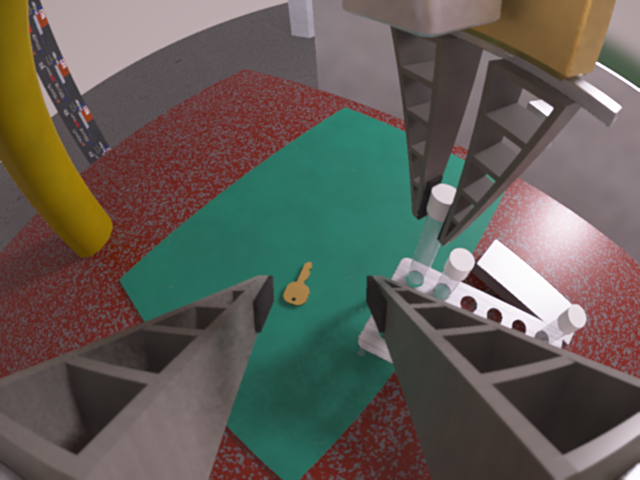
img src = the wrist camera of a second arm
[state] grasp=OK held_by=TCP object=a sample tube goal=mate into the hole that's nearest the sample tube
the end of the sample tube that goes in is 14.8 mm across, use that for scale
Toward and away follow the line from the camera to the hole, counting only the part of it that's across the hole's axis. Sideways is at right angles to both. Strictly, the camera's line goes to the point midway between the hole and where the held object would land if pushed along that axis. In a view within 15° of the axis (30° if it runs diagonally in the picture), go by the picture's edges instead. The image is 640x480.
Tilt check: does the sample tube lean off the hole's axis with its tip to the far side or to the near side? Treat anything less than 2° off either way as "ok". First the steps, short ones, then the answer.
Tip at (415,277)
50 mm back along its center line: (431,236)
If it were straight, that would be at (431,241)
The difference has a component of 5.1 px to the far side
At about 1.18 px/mm, that's 5.1 / 1.18 = 4.3 mm
Its top leans asin(4.3 / 50) = 5° that way, so its tip points to the near side
Final answer: near side

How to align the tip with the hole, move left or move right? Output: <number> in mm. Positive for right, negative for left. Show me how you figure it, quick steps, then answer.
Tip at (415,277), hole at (415,278)
Gap along the axis ≈ 2.6 mm
Pushed straight in, it lands at (415,278)
Its miss has a component of 0.2 px right
Scale that way ≈ 1.23 px/mm
Offset = 0.2 / 1.23 = 0.2 mm
Final answer: -0.2
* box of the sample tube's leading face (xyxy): [407, 270, 423, 284]
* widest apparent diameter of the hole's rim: 19 px
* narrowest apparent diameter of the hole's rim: 17 px
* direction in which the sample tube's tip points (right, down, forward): [0.03, 0.64, 0.76]
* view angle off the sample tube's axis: 36°
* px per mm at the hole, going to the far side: 1.1
